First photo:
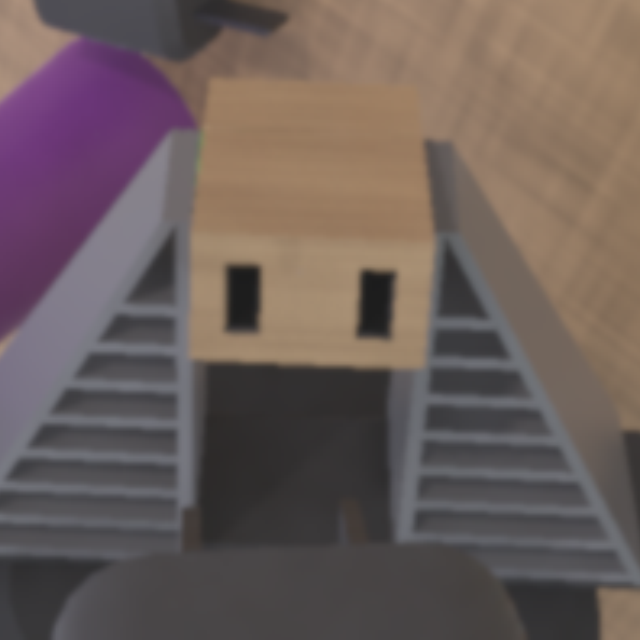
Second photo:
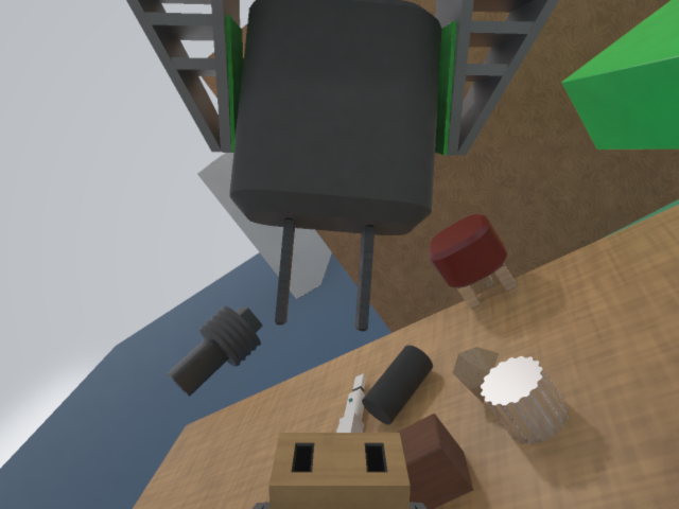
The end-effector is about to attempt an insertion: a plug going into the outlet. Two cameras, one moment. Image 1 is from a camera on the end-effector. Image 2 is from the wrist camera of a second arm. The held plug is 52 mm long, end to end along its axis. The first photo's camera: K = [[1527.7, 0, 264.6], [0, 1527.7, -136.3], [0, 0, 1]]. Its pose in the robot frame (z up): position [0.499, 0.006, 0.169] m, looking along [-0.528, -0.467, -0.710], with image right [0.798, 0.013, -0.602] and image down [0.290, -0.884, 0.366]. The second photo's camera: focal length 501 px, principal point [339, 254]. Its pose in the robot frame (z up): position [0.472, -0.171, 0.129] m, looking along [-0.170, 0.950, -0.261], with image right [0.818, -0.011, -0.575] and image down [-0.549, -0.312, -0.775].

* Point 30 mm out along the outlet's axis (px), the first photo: [307, 556]
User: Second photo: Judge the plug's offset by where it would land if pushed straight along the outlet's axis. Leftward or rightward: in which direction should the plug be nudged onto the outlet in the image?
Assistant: Rightward
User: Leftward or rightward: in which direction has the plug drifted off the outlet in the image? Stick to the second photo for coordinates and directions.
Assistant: Leftward
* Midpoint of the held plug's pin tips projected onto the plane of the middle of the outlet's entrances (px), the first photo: [277, 327]
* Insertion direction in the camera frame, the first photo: [0.03, -0.39, 0.92]
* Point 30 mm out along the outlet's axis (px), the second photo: [339, 294]
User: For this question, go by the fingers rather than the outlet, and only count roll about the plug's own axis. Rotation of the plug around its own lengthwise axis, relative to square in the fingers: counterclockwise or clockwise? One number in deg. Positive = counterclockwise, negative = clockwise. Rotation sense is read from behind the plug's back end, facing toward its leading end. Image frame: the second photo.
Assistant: 0
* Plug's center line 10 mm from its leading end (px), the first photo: [278, 604]
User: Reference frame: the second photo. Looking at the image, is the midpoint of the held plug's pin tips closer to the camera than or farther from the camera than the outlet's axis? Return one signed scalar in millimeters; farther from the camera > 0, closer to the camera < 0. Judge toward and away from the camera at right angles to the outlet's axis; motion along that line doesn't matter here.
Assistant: -3.1
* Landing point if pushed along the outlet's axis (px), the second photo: [322, 468]
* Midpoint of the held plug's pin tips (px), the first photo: [270, 539]
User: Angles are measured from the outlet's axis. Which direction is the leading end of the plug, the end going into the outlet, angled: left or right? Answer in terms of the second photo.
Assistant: left
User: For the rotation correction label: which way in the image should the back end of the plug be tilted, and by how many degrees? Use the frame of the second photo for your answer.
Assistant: Left, 5°
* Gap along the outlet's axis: 25.5 mm
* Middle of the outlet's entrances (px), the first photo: [309, 302]
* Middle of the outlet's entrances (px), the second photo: [339, 456]
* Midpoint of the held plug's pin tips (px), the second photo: [320, 327]
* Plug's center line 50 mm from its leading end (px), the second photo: [344, 31]
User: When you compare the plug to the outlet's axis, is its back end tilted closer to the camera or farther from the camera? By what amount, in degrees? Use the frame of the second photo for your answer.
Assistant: Farther, 20°
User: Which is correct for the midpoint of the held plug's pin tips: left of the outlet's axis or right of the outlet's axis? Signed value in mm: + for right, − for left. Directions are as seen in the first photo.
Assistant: -3.0
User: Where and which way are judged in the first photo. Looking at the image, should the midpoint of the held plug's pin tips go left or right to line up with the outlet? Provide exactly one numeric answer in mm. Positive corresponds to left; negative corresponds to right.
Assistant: -3.0
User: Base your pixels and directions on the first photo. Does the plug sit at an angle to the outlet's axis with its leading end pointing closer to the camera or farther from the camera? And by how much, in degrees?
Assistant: Farther, 20°
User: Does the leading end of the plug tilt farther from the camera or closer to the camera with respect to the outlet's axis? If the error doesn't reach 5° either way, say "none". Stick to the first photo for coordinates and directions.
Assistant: Farther
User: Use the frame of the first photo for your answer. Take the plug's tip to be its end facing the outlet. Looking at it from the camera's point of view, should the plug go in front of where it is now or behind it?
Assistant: front
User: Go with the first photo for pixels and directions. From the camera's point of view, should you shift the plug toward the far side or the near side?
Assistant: The near side
